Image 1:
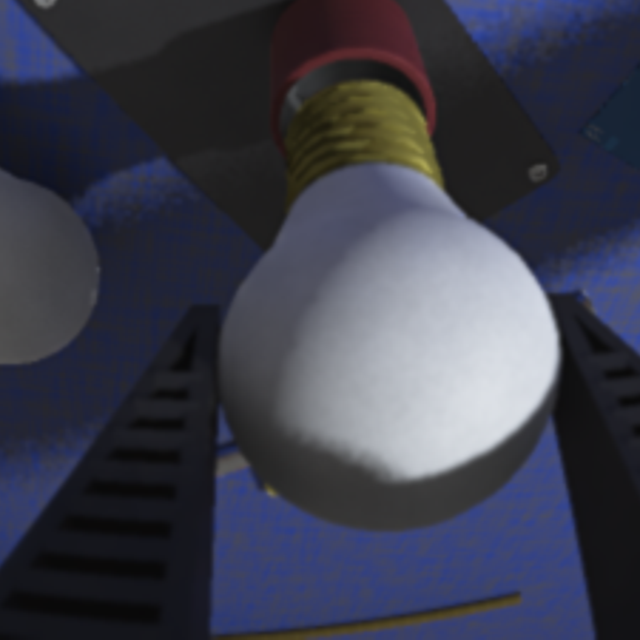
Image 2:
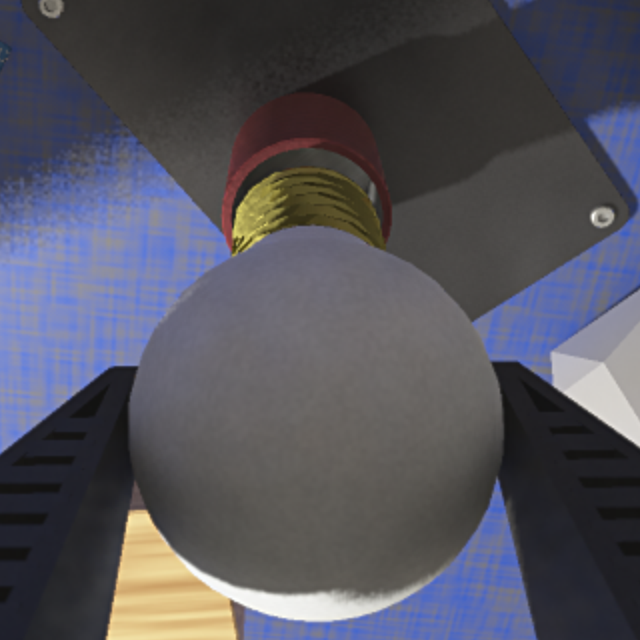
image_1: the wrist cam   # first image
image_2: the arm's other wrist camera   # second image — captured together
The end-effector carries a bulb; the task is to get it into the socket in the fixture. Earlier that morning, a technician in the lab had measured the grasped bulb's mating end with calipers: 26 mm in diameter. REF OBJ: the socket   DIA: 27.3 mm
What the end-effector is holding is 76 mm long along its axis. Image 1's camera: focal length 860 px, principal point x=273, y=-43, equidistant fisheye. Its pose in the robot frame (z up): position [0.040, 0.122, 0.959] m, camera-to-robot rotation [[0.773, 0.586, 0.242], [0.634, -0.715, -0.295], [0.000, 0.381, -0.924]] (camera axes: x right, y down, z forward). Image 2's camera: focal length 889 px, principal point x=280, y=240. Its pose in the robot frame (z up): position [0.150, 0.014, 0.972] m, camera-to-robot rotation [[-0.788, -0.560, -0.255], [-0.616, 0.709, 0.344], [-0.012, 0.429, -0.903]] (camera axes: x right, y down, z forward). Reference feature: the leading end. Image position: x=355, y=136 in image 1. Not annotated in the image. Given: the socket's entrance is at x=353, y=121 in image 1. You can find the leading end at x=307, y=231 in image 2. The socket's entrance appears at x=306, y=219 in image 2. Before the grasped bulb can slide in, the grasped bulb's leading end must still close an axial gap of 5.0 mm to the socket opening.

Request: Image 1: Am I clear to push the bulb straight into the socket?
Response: Yes. It's lined up and straight, so push it straight in.
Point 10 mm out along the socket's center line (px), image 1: x=358, y=152
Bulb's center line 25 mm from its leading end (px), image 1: x=368, y=226
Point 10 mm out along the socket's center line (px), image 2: x=307, y=243
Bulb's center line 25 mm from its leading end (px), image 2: x=309, y=301
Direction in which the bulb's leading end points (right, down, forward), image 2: [0.01, -0.43, 0.90]
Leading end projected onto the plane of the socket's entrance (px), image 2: x=306, y=219
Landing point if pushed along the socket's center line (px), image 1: x=353, y=121
